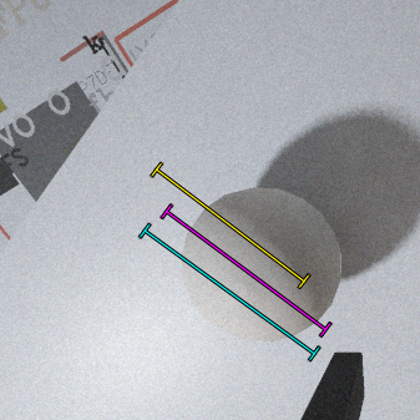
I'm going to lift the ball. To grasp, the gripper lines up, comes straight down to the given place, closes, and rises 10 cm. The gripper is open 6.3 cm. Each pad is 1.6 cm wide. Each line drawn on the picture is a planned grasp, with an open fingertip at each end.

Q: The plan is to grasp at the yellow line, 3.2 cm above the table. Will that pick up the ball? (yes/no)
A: no
